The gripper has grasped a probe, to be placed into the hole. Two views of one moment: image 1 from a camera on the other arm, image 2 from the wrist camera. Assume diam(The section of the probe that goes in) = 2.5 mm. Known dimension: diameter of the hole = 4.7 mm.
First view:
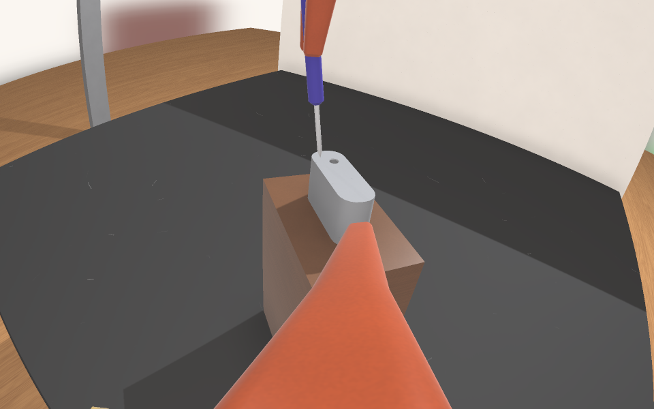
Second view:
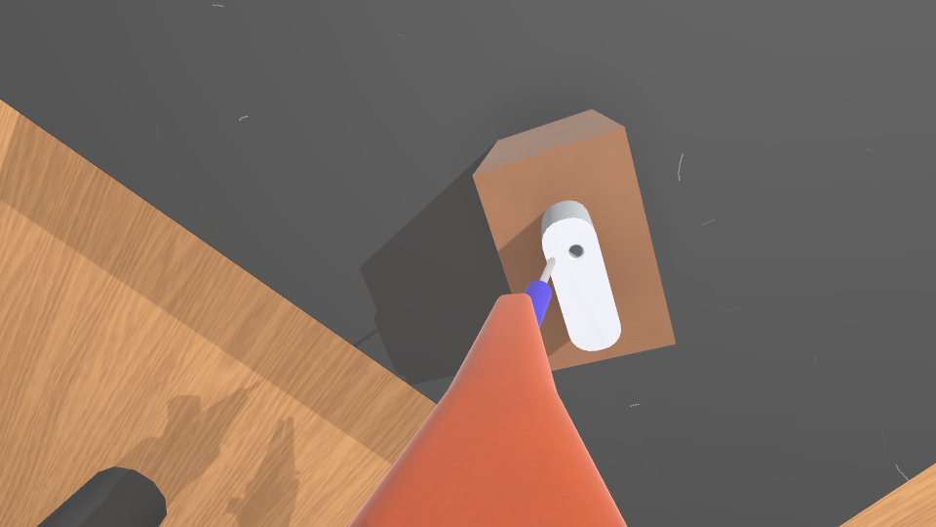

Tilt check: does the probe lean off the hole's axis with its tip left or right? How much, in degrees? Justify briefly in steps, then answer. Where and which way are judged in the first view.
Tip at [320, 157]
50 mm back along its center line: [313, 64]
If it were straight, that would be at [330, 64]
The difference has a component of 16.8 px left
At about 2.12 px/mm, that's 16.8 / 2.12 = 7.9 mm
Its rear end leans asin(7.9 / 50) = 9° that way, so its tip points right
=> Right, 9°
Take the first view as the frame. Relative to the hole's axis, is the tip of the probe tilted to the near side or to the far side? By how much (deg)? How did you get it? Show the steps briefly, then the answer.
Tip at [320, 157]
50 mm back along its center line: [313, 64]
If it were straight, that would be at [330, 64]
The difference has a component of 0.5 px to the near side
At about 0.46 px/mm, that's 0.5 / 0.46 = 1.1 mm
Its rear end leans asin(1.1 / 50) = 1° that way, so its tip points to the far side
=> Far side, 1°
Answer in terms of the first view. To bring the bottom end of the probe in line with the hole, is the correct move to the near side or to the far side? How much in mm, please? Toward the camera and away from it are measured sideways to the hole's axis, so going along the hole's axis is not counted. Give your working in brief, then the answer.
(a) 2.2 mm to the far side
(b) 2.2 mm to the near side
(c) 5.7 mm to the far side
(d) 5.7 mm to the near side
The first view: tip at [320, 157], hole at [333, 161]
The second view: tip at [553, 257], hole at [575, 252]
Let g be the gap along the axis, d the offset away from the first view's camera, and s the offset to the right in the first view
s ≈ -7.4 mm
In the first view it looks 1.1 mm out along the axis: 0.89 g + 0.46 d + 0.01 s = 1.1
In the second view it looks 0.3 mm out along the axis: 0.32 g - 0.89 d + 0.33 s = 0.3
Solving: g = 2.5 mm, d = -2.2 mm
=> a
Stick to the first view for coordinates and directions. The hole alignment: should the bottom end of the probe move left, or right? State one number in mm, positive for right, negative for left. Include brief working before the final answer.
Tip at [320, 157], hole at [333, 161]
Gap along the axis ≈ 2.4 mm
Pushed straight in, it lands at [319, 161]
Its miss has a component of 13.8 px left
Scale that way ≈ 1.87 px/mm
Offset = 13.8 / 1.87 = 7.4 mm
=> 7.4
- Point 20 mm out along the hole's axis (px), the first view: [338, 126]
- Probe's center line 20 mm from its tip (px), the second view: [544, 278]
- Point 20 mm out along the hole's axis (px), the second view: [580, 272]
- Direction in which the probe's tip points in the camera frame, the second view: [0.29, -0.33, 0.90]
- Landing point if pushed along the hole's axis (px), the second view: [553, 255]
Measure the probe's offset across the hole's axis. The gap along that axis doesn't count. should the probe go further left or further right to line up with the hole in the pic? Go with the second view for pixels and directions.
further right
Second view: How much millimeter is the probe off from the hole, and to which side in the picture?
7.7 mm to the left
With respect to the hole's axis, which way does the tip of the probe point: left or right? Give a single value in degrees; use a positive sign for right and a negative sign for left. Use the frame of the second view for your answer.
9
